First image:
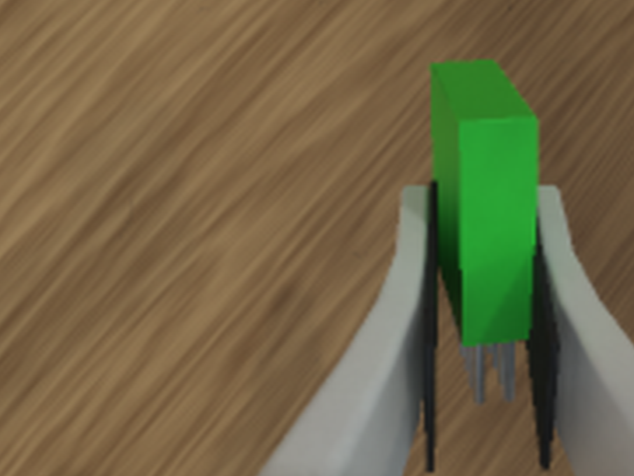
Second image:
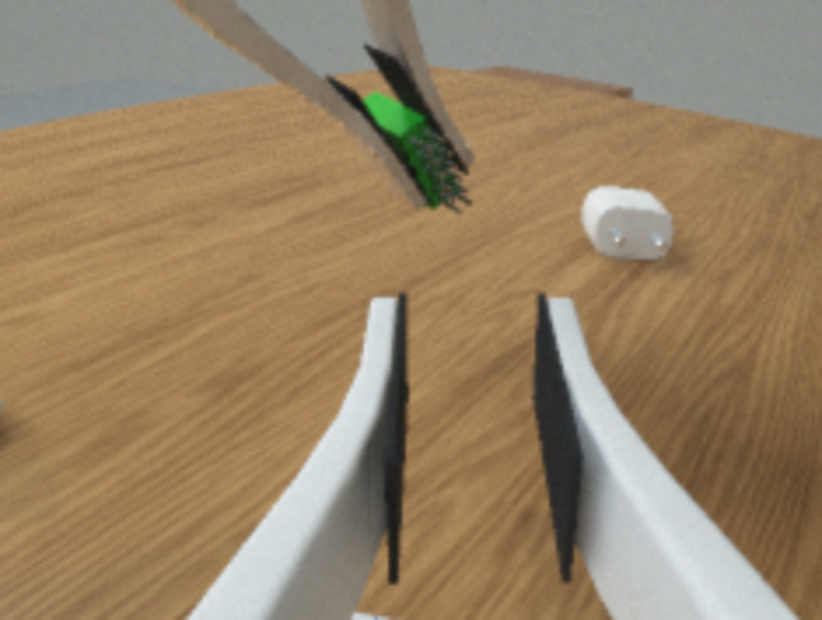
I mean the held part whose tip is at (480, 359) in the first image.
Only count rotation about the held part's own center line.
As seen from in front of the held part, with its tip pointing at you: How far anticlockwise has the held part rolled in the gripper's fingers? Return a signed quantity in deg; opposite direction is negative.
-9
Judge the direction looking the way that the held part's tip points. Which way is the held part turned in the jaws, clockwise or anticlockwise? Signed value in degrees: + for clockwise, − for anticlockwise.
-9
